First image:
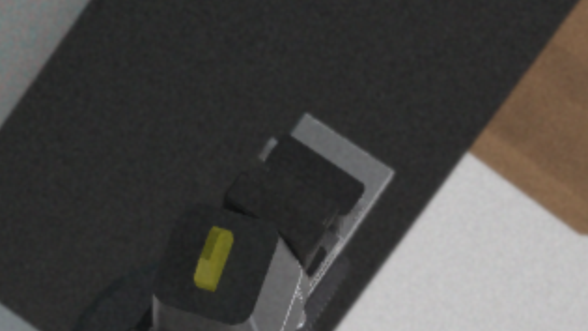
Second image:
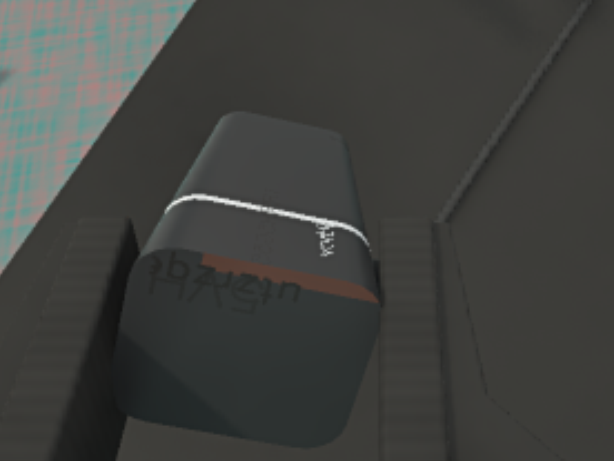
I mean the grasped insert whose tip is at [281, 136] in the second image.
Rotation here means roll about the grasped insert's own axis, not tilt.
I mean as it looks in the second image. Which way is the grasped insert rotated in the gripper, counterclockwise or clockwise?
clockwise
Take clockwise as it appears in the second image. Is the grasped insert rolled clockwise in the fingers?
yes
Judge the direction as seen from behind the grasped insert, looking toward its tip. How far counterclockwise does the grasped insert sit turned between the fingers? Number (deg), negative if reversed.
-15
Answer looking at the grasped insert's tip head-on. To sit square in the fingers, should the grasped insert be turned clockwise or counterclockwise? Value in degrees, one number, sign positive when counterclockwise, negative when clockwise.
-15
